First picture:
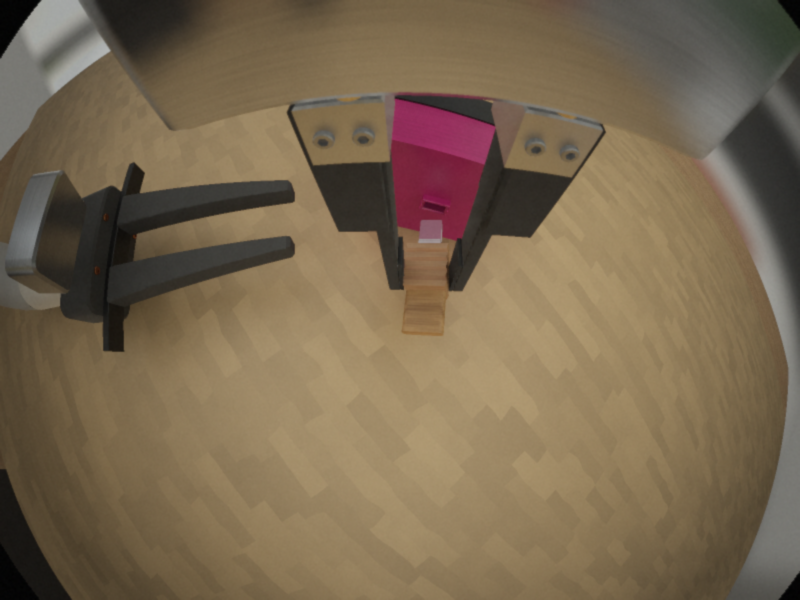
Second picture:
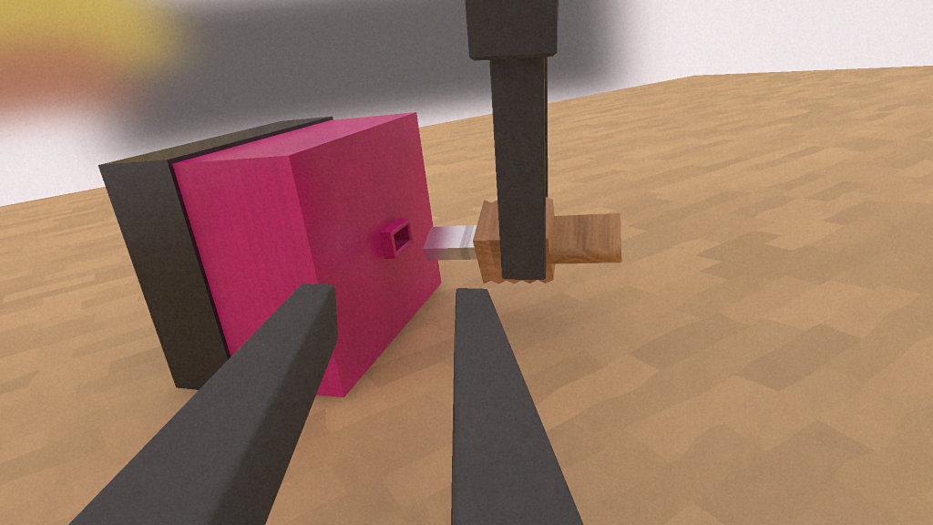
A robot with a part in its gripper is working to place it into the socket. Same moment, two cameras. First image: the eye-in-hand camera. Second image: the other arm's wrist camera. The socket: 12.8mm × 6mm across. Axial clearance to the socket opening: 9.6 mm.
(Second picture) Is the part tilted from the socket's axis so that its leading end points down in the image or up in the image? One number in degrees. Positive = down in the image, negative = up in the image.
1
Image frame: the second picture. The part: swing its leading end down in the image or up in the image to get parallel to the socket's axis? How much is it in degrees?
1 degree up
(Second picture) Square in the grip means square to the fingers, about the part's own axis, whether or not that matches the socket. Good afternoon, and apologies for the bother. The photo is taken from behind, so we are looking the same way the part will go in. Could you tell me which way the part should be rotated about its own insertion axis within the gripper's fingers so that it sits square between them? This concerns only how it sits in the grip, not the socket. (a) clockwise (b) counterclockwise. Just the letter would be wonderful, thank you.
a
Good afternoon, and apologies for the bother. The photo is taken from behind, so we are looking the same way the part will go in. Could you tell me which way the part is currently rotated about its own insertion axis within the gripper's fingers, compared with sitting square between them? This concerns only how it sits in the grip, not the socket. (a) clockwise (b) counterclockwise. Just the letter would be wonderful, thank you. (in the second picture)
b
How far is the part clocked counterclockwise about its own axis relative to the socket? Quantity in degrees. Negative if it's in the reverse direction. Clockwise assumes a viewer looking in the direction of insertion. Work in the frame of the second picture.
21
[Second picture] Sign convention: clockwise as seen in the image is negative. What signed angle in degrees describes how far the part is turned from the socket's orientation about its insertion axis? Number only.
21
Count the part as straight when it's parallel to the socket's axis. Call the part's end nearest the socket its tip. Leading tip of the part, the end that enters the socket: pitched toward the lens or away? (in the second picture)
Toward the lens
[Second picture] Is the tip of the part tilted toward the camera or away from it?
toward
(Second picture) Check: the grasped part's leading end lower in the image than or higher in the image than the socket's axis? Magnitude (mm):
2.1 mm lower
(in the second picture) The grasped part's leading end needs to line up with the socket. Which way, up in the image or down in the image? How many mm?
2.1 mm up
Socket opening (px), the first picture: (434, 207)
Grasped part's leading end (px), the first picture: (431, 222)
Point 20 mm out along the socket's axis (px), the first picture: (430, 235)
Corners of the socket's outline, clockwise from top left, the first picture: (425, 202), (446, 207), (443, 213), (422, 208)
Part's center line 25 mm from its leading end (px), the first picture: (428, 259)
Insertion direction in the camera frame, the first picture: [0.16, -0.92, 0.35]
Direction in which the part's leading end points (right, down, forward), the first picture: [0.10, -0.93, 0.35]
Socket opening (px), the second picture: (403, 237)
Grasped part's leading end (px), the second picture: (428, 243)
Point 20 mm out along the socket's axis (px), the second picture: (454, 237)
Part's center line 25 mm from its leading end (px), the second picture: (496, 241)
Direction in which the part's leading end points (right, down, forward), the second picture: [-0.96, 0.02, 0.27]
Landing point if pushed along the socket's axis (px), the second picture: (404, 243)
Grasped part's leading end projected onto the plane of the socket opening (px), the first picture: (433, 210)
